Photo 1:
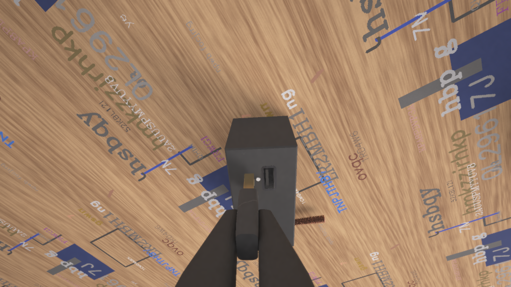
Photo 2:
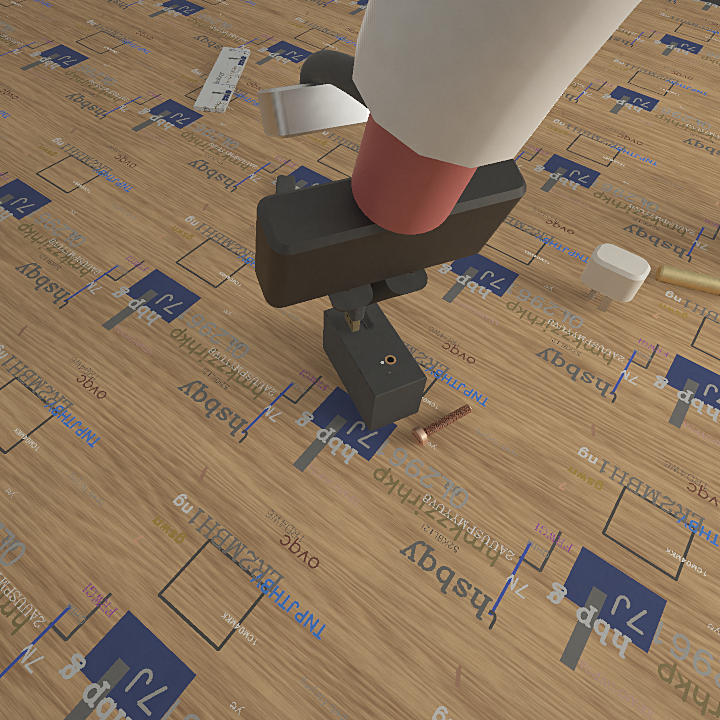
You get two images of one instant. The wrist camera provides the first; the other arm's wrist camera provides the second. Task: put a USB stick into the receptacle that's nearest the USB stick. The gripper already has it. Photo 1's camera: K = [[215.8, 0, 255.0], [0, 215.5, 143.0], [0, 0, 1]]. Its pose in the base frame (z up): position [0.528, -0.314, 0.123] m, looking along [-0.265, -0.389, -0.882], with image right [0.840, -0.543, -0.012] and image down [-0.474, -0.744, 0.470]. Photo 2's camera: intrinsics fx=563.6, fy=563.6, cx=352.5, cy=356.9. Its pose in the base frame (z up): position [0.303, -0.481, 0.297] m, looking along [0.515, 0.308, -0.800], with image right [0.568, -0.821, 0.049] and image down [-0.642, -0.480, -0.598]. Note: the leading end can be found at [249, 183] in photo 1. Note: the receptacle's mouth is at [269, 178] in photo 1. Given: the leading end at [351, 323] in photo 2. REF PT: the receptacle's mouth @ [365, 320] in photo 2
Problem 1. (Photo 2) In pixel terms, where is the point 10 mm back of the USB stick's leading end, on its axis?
[353, 313]
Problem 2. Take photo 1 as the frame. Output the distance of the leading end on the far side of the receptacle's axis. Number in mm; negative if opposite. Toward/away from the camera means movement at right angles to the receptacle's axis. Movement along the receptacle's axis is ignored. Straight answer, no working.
1.2
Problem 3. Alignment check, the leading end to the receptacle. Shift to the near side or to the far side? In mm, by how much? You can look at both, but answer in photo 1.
near side, 1.2 mm
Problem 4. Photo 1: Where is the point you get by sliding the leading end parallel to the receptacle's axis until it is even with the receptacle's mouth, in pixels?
[249, 180]
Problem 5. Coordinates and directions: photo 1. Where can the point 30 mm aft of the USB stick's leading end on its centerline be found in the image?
[247, 237]
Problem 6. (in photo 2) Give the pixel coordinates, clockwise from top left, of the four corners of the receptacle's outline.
[356, 314], [364, 311], [373, 326], [366, 328]
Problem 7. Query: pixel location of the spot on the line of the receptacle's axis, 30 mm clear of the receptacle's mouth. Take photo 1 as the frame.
[272, 228]
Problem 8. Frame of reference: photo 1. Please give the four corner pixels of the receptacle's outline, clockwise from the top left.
[263, 168], [274, 167], [274, 188], [264, 188]
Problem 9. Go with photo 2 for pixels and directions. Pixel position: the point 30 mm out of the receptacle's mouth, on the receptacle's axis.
[368, 285]
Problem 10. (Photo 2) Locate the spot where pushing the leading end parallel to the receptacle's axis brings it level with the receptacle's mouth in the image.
[351, 325]
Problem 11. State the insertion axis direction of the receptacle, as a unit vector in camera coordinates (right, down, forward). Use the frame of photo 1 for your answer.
[0.01, -0.47, 0.88]
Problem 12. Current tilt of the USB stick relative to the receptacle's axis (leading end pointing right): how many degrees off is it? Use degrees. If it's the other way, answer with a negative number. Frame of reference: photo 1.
-1
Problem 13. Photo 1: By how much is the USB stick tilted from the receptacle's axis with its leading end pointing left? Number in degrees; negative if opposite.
1
